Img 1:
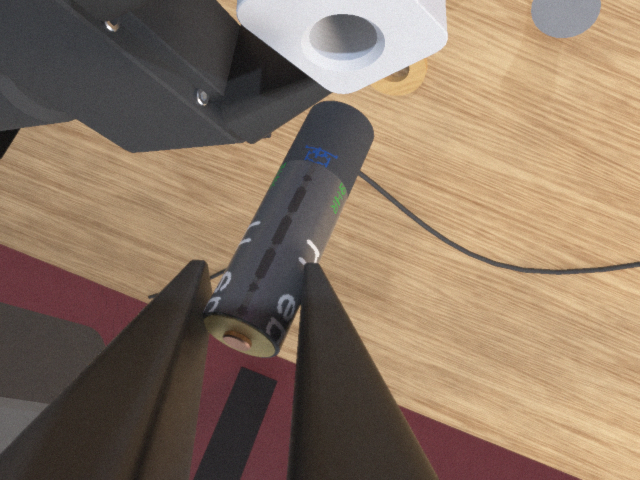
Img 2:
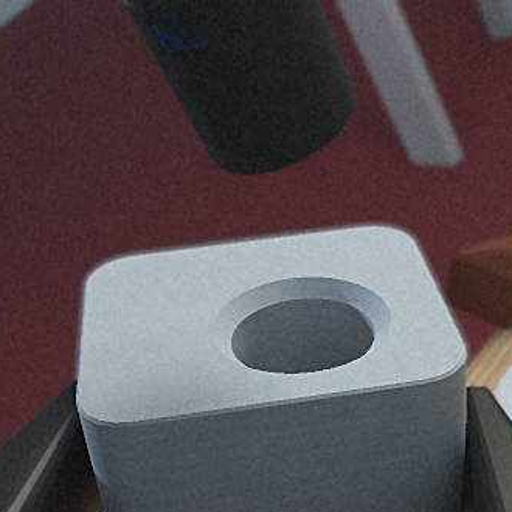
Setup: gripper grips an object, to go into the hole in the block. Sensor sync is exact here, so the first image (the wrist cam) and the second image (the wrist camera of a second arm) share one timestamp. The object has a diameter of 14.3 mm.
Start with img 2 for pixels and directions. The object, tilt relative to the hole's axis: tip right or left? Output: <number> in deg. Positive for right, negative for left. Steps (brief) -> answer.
Tip at (282, 124)
10 mm back along its center line: (236, 28)
If it were straight, that would be at (271, 10)
The difference has a component of 36.7 px left
At about 12.02 px/mm, that's 36.7 / 12.02 = 3.1 mm
Its tail end leans asin(3.1 / 10) = 18° that way, so its tip points right
Answer: 18
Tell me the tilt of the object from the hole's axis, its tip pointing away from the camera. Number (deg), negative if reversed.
11
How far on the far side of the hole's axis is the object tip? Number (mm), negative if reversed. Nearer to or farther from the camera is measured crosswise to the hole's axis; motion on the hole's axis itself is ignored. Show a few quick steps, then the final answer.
Img 2: tip at (282, 124), hole at (301, 321)
Img 1: tip at (341, 125), hole at (343, 44)
Let g be the gap along the axis, d the offset away from img 2's camera, and s the offset to the right in img 2
s ≈ 0.0 mm
In img 2 it looks 17.7 mm out along the axis: 0.85 g + 0.53 d = 17.7
In img 1 it looks 15.9 mm out along the axis: 0.76 g - 0.37 d + 0.54 s = 15.9
Solving: g = 20.9 mm, d = -0.1 mm
Answer: -0.1
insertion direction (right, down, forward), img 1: [0.03, -0.91, 0.40]
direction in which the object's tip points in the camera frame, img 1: [0.36, -0.79, 0.50]
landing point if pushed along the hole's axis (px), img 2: (301, 321)
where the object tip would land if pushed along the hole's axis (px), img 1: (342, 44)
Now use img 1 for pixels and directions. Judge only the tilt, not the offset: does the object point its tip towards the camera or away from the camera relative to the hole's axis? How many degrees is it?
9° away
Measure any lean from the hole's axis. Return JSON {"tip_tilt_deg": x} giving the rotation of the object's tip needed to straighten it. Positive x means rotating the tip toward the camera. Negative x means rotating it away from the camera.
{"tip_tilt_deg": 9}
